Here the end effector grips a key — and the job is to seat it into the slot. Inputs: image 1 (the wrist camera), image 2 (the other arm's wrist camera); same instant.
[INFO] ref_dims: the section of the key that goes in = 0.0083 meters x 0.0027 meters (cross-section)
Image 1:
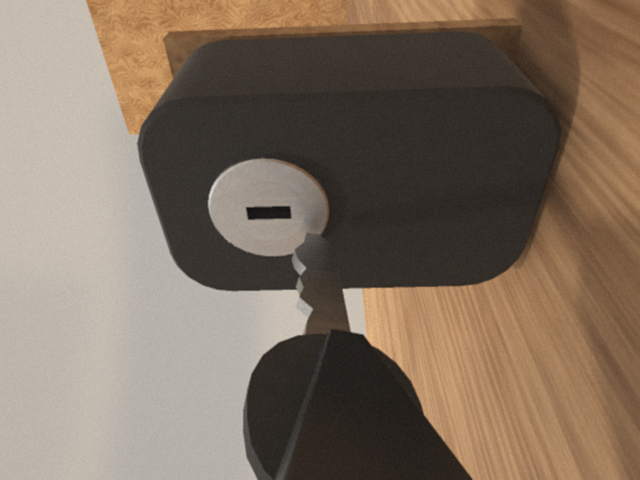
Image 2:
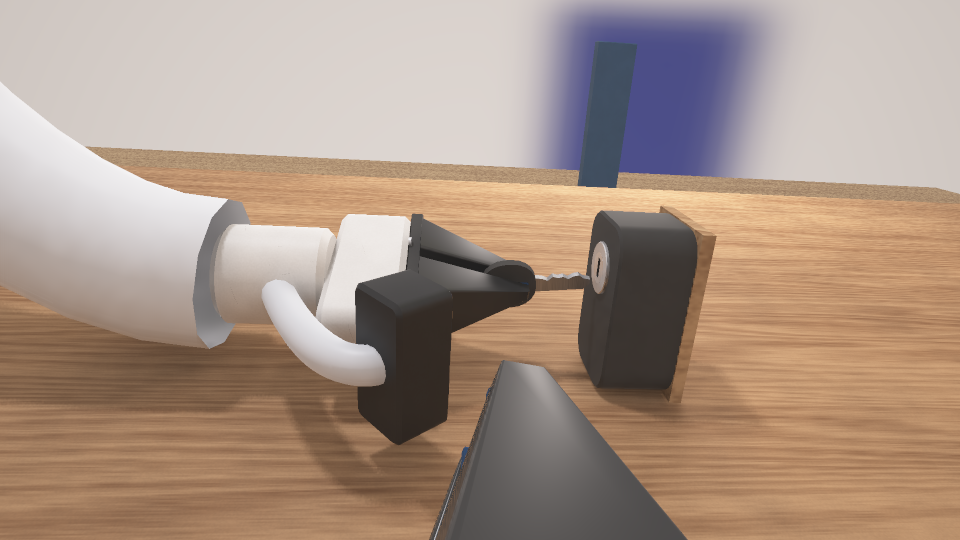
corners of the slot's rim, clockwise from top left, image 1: (245, 206), (290, 205), (291, 218), (247, 219)
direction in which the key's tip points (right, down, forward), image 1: [-0.11, -0.66, 0.75]
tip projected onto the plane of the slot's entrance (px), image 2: (593, 279)
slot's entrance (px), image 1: (268, 212)
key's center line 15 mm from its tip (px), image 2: (557, 281)
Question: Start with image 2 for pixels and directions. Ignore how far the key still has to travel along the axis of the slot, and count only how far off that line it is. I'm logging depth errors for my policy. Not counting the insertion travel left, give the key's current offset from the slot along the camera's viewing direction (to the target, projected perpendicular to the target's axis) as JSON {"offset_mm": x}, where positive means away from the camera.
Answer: {"offset_mm": 7.8}
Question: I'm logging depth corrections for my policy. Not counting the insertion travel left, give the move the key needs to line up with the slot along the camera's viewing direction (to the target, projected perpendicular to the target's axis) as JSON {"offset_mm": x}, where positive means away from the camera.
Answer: {"offset_mm": -7.8}
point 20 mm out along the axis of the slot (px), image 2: (555, 266)
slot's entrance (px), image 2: (598, 267)
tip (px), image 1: (310, 238)
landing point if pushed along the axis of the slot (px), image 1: (311, 232)
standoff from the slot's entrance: 1.8 mm
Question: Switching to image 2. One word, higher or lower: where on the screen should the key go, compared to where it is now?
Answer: higher
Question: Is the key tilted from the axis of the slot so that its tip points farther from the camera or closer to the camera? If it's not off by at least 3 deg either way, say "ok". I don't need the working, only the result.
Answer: closer
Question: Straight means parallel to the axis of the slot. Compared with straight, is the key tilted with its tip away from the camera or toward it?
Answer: It's tilted with its tip toward the camera.
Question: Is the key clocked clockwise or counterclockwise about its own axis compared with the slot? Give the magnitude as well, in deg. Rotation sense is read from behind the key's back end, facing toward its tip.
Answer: 17 deg clockwise
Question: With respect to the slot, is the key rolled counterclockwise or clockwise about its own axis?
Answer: clockwise
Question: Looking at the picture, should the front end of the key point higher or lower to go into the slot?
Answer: lower
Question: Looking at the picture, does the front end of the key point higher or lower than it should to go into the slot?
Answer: higher
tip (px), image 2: (589, 279)
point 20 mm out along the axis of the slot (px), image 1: (257, 285)
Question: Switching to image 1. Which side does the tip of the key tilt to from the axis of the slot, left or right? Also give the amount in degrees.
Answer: 7 deg left
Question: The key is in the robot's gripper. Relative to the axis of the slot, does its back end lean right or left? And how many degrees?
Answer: 7 deg right
